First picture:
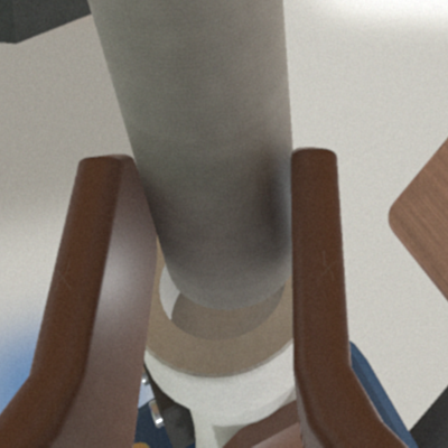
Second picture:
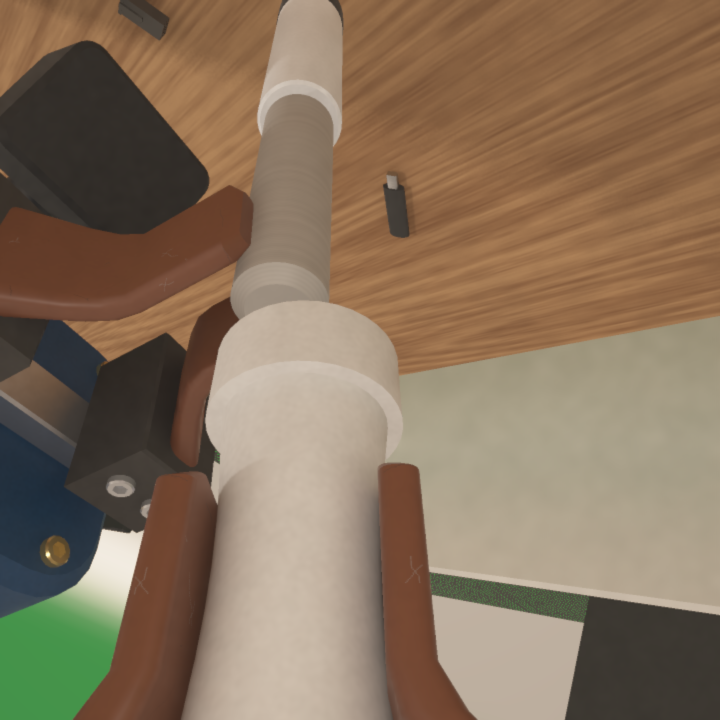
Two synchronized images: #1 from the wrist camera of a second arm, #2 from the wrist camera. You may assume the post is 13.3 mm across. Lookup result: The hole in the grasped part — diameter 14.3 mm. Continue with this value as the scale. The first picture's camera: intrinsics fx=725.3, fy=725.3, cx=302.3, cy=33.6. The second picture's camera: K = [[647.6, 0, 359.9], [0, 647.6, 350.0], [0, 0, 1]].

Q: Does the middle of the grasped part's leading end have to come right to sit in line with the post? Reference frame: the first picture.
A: Yes
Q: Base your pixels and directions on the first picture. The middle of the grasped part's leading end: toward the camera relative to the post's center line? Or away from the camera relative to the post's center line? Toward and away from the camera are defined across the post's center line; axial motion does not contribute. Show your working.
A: The first picture: leading end at [222, 278], post at [234, 257]
The second picture: leading end at [308, 367], post at [278, 311]
Let g be the gap along the axis, d the offset away from the first picture's camera, and s the offset to the right in the first picture
s ≈ -1.6 mm
In the first picture it looks 2.0 mm out along the axis: 0.53 g - 0.84 d - 0.02 s = 2.0
In the second picture it looks 4.3 mm across the axis (right is positive): 0.9 d - 0.43 s = 4.3
Solving: g = 10.1 mm, d = 4.0 mm
So: Away
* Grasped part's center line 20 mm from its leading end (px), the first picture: [239, 359]
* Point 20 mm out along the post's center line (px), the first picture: [250, 349]
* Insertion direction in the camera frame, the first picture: [-0.03, -0.75, -0.66]
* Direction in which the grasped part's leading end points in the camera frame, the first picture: [-0.03, -0.75, -0.66]
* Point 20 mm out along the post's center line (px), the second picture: [265, 430]
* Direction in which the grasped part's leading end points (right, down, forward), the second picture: [-0.02, -0.70, 0.71]
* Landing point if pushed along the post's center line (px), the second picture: [311, 313]
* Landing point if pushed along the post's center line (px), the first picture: [212, 228]
